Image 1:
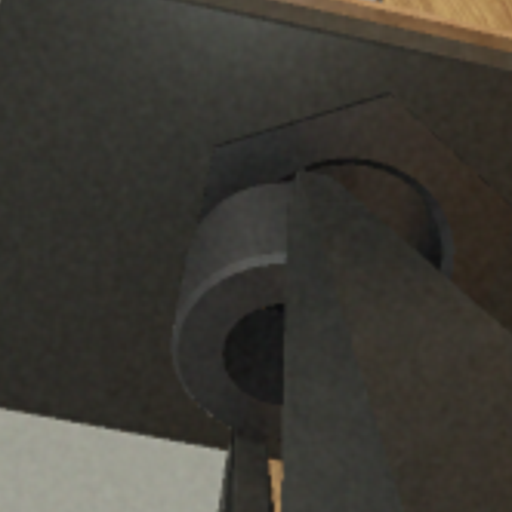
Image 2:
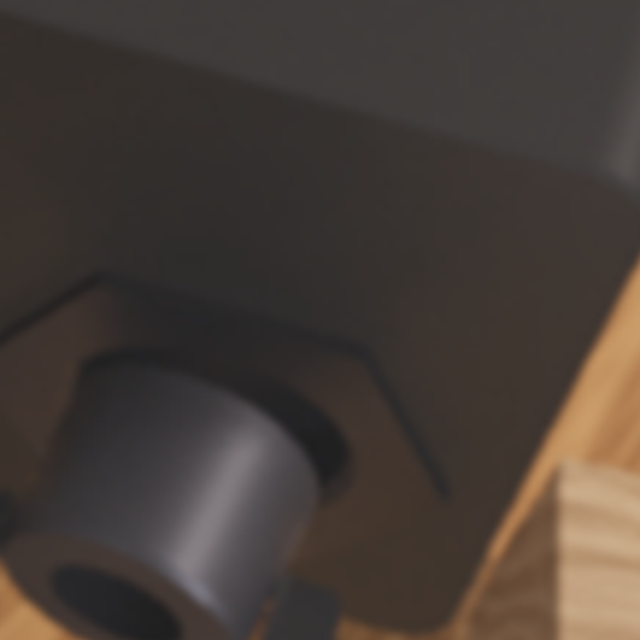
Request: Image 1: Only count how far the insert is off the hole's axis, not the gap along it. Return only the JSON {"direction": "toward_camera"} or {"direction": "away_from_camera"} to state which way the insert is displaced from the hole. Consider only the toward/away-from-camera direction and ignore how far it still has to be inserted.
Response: {"direction": "toward_camera"}
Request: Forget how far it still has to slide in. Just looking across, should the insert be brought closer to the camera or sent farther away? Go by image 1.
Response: farther away
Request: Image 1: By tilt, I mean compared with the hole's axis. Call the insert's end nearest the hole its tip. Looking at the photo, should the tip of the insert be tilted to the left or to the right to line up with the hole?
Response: To the left.
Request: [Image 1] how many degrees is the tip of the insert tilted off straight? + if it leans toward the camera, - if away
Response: +7°
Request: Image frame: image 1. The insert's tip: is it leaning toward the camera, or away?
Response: toward
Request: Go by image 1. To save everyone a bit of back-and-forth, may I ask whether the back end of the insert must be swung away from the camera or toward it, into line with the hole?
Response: Toward
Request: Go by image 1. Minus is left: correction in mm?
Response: 10 mm
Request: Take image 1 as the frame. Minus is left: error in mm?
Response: -10 mm
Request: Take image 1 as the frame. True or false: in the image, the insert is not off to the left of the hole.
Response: False
